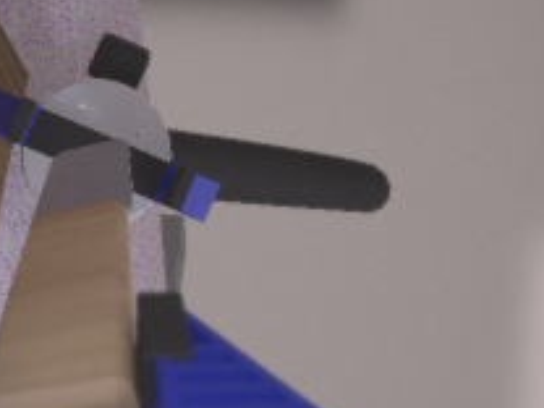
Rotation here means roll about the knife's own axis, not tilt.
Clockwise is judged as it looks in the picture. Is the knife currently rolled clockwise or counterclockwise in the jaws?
counterclockwise
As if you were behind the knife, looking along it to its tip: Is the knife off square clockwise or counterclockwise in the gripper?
counterclockwise
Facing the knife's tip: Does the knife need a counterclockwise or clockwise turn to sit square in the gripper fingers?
counterclockwise
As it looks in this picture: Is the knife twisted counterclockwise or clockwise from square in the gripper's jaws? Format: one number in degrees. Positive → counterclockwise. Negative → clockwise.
13.4
